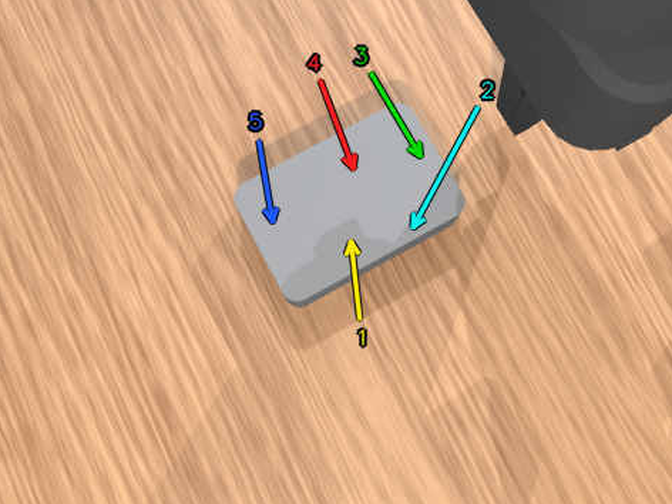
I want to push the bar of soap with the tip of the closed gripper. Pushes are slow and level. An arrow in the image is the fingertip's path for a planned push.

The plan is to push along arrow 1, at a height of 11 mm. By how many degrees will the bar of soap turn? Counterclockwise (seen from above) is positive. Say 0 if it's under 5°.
0
